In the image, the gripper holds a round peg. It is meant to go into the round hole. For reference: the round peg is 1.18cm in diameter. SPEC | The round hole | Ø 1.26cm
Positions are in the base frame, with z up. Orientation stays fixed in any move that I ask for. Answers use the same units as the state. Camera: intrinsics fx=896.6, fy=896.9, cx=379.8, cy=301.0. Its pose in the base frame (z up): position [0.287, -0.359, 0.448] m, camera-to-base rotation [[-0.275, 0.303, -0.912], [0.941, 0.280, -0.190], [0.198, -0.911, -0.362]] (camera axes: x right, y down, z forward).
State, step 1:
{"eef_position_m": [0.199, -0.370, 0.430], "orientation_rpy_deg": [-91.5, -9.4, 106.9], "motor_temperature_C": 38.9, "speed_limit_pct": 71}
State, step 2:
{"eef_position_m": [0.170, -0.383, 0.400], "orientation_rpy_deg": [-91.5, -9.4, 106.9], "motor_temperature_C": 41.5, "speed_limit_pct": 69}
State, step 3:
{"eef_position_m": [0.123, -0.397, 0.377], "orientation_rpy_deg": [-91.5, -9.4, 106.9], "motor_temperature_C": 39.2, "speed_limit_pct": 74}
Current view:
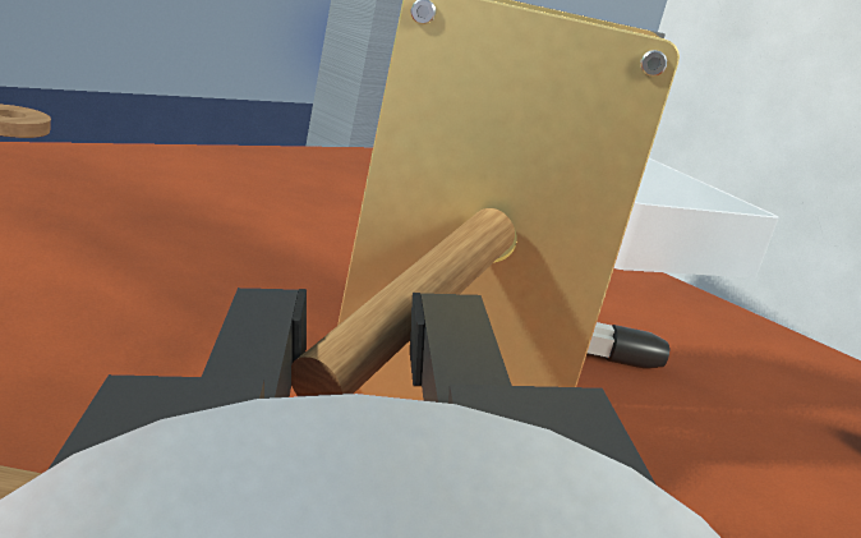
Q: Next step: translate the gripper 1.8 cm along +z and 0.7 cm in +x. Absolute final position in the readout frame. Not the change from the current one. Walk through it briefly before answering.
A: Now at [0.123, -0.397, 0.377]
Move by [0.007, 0.000, 0.018]
x: 0.123 + 0.007 = 0.130
y: -0.397 + 0.000 = -0.397
z: 0.377 + 0.018 = 0.395
Answer: [0.130, -0.397, 0.395]
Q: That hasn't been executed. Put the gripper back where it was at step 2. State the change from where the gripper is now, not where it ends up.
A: [0.047, 0.014, 0.023]
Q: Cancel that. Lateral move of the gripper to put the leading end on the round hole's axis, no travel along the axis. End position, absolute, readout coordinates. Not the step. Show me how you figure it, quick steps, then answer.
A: Now at [0.123, -0.397, 0.377]
Move by [0.000, 0.000, -0.003]
x: 0.123 + 0.000 = 0.123
y: -0.397 + 0.000 = -0.397
z: 0.377 - 0.003 = 0.374
Answer: [0.123, -0.397, 0.374]
